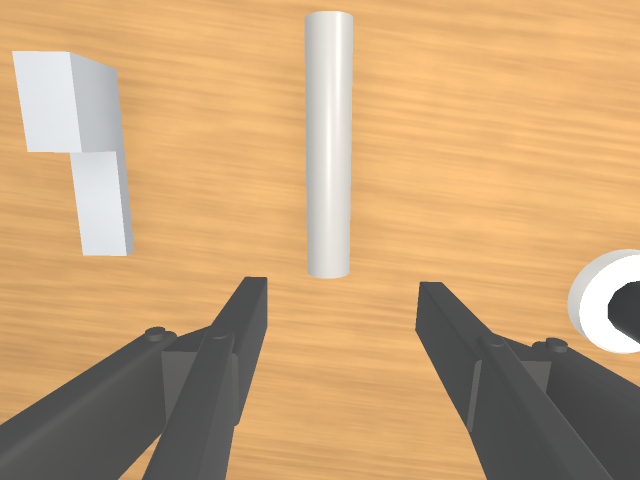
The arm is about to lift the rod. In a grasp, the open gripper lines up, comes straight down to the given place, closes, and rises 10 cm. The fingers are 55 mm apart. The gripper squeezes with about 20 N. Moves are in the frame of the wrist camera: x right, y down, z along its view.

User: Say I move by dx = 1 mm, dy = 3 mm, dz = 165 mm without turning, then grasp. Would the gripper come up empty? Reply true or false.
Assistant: true

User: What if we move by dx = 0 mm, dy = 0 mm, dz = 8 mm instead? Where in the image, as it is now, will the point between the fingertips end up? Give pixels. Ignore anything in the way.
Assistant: [341, 301]

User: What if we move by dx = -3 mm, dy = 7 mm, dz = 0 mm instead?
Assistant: [333, 324]

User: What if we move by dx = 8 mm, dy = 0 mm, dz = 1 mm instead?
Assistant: [365, 304]

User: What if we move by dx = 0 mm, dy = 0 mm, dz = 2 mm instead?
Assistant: [342, 303]

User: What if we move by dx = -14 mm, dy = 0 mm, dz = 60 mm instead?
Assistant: [309, 285]

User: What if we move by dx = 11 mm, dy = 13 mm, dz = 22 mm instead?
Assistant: [366, 328]

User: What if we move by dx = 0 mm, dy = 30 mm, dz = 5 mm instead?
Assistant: [341, 382]

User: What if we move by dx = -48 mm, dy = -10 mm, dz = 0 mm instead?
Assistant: [211, 278]
